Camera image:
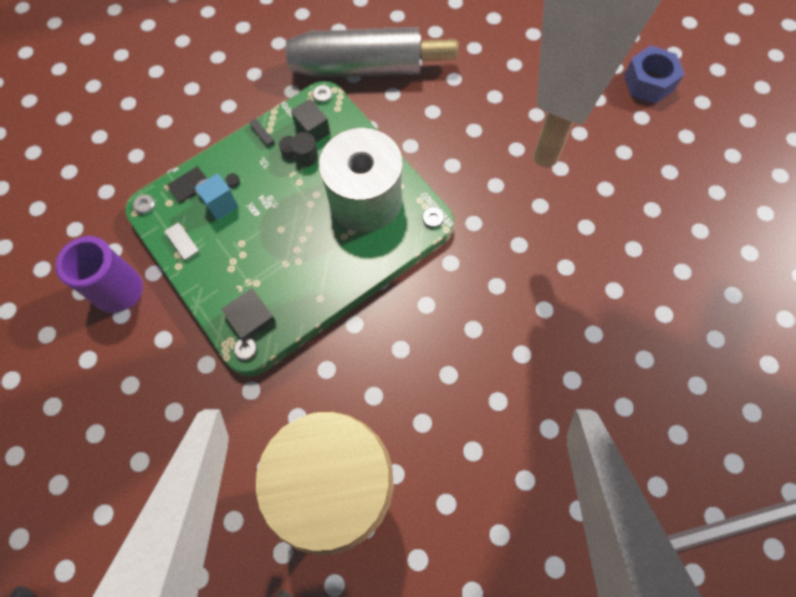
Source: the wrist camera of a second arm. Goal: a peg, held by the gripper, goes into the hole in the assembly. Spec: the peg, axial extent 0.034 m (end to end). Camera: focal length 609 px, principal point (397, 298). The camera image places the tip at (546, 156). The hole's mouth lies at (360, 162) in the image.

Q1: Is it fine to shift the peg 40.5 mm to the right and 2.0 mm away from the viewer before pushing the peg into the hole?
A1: Not yet. That move goes the wrong way. Shift the peg 40.5 mm to the left and 2.0 mm away from the viewer. Then guide it straight in.
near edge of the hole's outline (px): (359, 172)
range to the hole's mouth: 14.6 cm
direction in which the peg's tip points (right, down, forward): [0.02, 0.36, 0.93]
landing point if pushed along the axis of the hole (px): (535, 186)
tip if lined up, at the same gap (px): (356, 131)
